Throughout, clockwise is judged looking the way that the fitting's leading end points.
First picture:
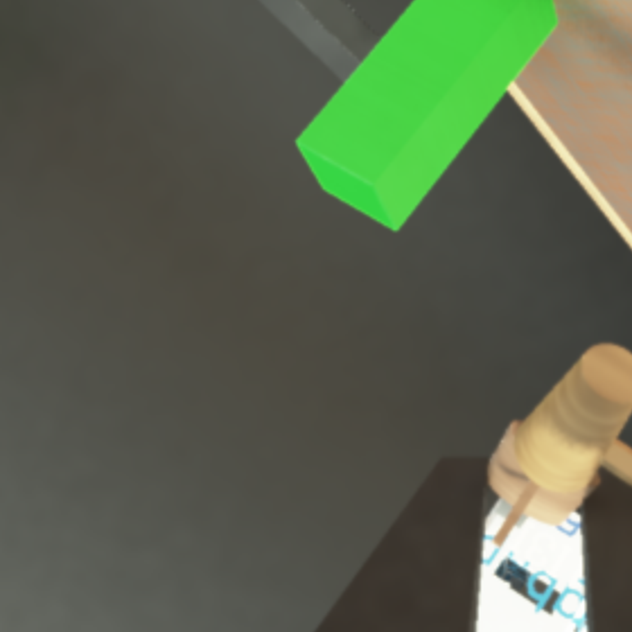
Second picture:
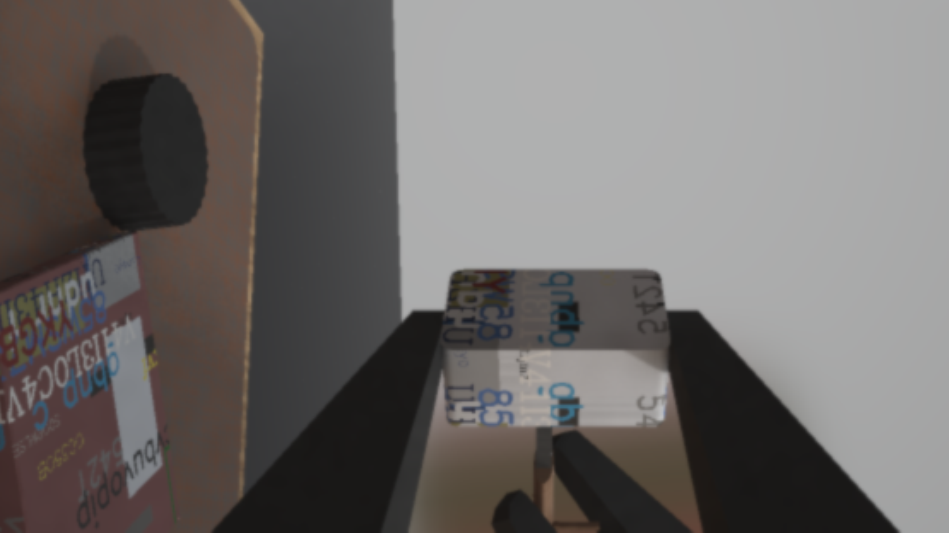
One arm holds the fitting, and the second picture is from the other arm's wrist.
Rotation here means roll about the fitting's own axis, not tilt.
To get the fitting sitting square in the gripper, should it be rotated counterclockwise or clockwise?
Counterclockwise

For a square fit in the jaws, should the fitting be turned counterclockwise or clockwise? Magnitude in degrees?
31° counterclockwise

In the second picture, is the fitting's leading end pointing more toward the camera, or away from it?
Toward
